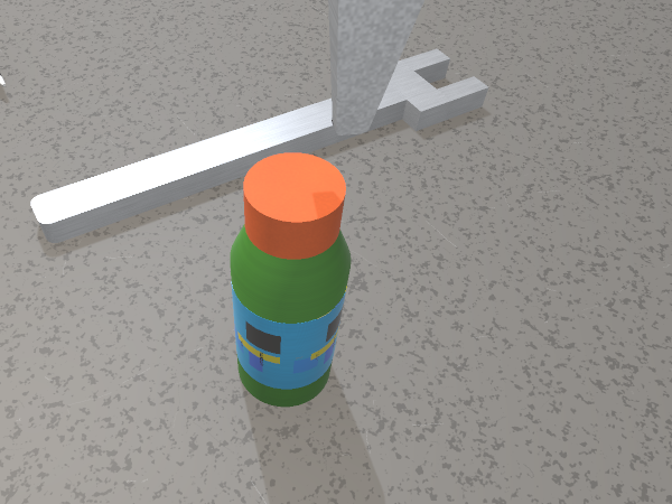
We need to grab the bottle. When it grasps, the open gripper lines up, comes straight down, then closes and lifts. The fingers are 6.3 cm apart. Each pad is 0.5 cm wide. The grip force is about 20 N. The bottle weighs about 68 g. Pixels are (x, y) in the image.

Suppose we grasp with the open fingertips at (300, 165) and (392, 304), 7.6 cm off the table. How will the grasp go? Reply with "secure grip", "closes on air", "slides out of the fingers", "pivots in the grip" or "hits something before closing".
slides out of the fingers
